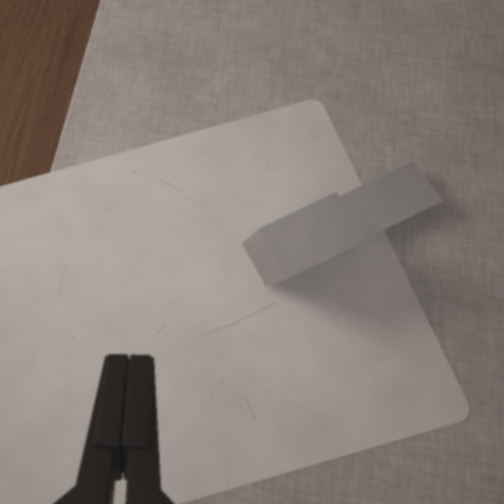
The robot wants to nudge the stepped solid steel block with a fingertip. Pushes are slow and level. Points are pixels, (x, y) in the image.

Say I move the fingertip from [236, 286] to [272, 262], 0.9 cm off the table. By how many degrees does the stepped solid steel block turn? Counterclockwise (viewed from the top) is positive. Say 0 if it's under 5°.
0
